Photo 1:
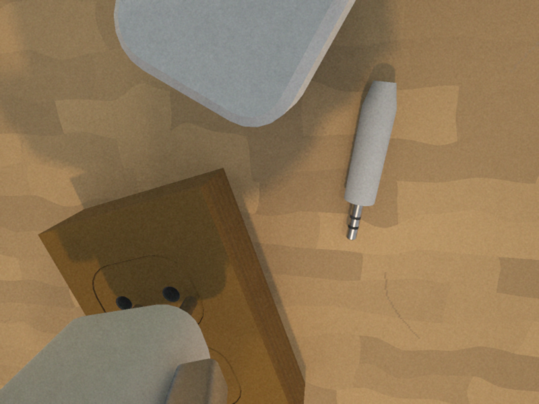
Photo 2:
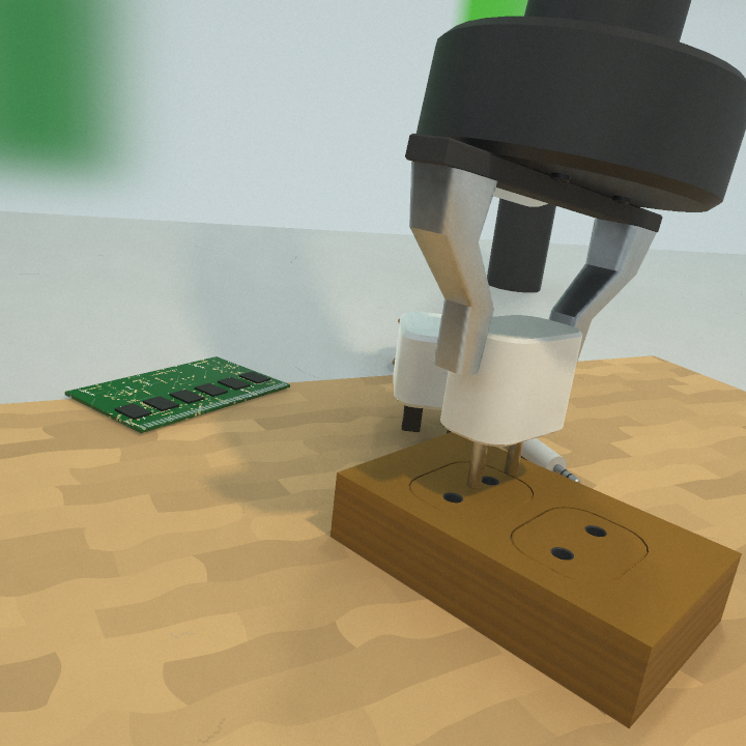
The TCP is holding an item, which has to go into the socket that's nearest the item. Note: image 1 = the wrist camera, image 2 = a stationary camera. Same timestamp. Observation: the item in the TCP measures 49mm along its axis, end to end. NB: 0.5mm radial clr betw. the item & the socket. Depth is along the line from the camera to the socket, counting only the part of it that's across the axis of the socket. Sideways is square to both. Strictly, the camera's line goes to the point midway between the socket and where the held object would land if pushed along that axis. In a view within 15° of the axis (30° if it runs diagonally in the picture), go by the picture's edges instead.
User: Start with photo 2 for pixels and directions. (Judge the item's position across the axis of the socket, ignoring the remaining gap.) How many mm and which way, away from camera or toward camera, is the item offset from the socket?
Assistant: 5.0 mm away from the camera.
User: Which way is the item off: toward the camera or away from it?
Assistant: Away from the camera, 5.0 mm.
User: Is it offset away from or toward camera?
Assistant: Away
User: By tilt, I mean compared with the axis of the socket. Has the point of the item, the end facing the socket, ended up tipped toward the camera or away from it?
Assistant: Toward the camera
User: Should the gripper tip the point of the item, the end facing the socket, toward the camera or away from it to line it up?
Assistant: Away from it
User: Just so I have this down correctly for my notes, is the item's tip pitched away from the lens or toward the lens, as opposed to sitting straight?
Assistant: Toward
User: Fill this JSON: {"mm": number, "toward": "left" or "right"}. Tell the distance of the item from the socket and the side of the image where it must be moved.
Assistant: {"mm": 5.7, "toward": "left"}
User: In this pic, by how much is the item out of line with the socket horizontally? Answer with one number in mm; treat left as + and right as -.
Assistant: -5.7 mm
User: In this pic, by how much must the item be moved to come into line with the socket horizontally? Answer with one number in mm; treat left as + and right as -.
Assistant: +5.7 mm
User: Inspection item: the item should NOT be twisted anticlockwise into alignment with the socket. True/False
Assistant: False
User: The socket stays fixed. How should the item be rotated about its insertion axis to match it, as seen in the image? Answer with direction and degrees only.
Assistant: counterclockwise 3 degrees
